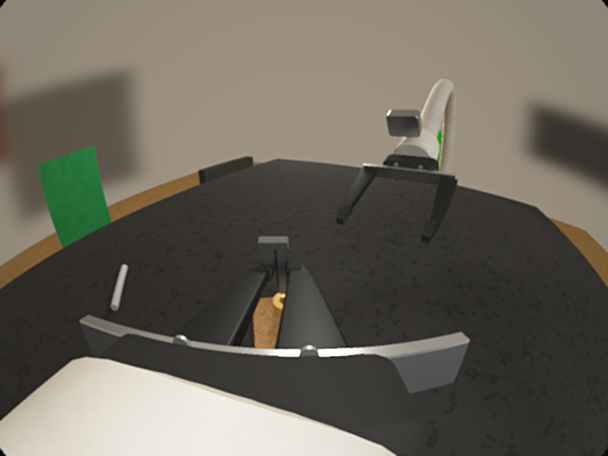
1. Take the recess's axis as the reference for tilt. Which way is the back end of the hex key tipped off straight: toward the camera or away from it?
The back end is tipped away from the camera.
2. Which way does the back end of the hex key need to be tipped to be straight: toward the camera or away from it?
The back end needs to be tipped toward the camera.
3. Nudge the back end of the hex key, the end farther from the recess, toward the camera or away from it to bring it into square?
Toward the camera
